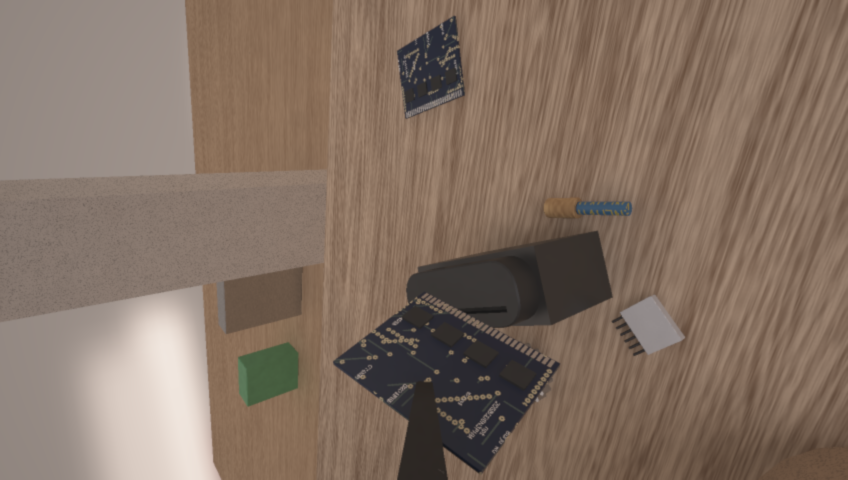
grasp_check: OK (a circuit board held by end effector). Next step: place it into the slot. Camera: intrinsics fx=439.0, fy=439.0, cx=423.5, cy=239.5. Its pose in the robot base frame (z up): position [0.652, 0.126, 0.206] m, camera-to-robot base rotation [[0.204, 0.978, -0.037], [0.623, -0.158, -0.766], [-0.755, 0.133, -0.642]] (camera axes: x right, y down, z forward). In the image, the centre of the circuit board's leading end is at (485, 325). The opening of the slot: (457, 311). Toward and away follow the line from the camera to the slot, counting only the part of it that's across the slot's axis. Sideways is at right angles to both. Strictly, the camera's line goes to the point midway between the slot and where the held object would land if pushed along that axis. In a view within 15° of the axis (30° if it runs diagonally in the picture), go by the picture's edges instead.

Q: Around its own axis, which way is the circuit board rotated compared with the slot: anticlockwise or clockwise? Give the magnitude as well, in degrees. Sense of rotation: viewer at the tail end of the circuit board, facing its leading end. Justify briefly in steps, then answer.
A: Across its leading end, its midline runs from (426, 293) to (557, 363)
Matched to the slot, that would run from (434, 327) to (552, 322)
So it's rolled about 33° clockwise
So: 33° clockwise
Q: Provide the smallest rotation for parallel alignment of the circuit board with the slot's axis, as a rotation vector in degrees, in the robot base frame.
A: [3, -17, 0]
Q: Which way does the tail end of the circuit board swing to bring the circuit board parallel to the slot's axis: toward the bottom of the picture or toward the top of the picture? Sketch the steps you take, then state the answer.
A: Leading end at (485, 325)
30 mm back along its center line: (435, 374)
If it were straight, that would be at (424, 349)
The difference has a component of 28.2 px toward the bottom of the picture
At about 3.19 px/mm, that's 28.2 / 3.19 = 8.8 mm
Its tail end leans asin(8.8 / 30) = 17° that way, so its leading end points toward the top of the picture
So: up
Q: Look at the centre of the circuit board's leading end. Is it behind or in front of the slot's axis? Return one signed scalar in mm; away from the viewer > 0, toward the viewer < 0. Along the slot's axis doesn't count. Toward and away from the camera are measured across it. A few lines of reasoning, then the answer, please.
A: Leading end at (485, 325), slot at (457, 311)
Gap along the axis ≈ 21.5 mm
Pushed straight in, it lands at (521, 311)
Its miss has a component of 59.7 px toward the viewer
Scale that way ≈ 1.65 px/mm
Offset = 59.7 / 1.65 = 36.2 mm
So: -36.2
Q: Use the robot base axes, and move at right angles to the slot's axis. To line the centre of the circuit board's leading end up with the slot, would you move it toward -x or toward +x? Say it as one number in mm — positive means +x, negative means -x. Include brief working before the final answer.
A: Move toward the bottom of the picture ≈ -9.0 mm, along [0.98, 0.21, 0.00]
Move away from the viewer ≈ 36.1 mm, along [0.21, -0.98, 0.00]
x: -9.0 × 0.98 + 36.1 × 0.21 = -1.2 mm
So: -1.2
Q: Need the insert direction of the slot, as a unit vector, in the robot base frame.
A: [0.00, 0.00, -1.00]
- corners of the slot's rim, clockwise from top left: (417, 310), (506, 305), (507, 312), (418, 316)
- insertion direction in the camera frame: [0.76, -0.13, 0.64]
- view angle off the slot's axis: 48°
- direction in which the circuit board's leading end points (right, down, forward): [0.63, -0.41, 0.66]
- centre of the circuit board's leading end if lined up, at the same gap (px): (422, 323)
